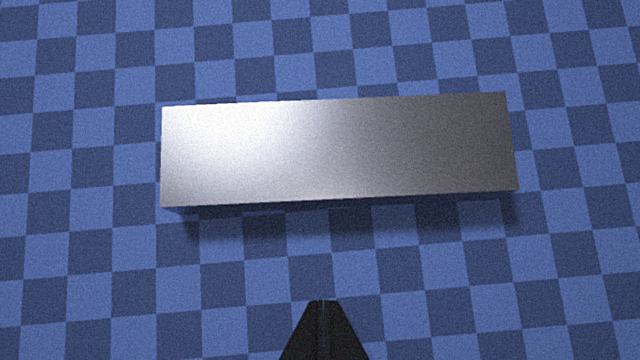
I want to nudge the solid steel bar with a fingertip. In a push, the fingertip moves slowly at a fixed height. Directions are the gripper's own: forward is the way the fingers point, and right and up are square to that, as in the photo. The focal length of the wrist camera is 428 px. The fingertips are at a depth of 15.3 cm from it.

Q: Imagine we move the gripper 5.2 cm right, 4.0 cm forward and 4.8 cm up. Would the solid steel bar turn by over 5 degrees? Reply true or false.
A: true
